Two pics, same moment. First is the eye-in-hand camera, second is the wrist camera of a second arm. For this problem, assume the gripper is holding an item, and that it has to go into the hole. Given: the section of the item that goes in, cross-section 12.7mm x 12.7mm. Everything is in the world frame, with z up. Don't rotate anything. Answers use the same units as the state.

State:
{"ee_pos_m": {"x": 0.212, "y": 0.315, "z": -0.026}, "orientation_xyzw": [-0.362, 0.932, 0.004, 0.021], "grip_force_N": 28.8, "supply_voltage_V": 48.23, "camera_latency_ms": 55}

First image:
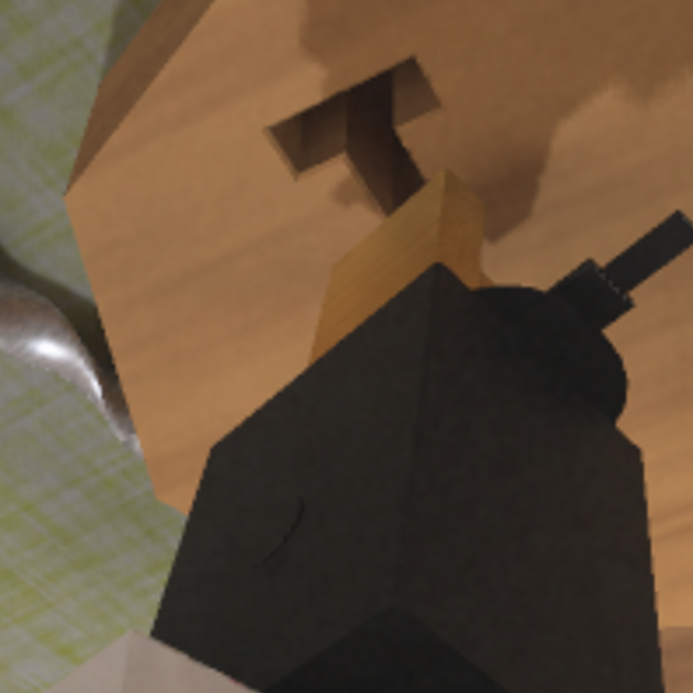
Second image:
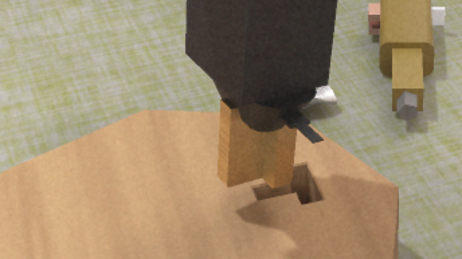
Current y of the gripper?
0.315 m

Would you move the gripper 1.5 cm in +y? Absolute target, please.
{"x": 0.212, "y": 0.330, "z": -0.026}

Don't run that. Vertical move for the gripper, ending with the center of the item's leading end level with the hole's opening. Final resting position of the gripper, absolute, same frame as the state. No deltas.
{"x": 0.212, "y": 0.315, "z": -0.032}
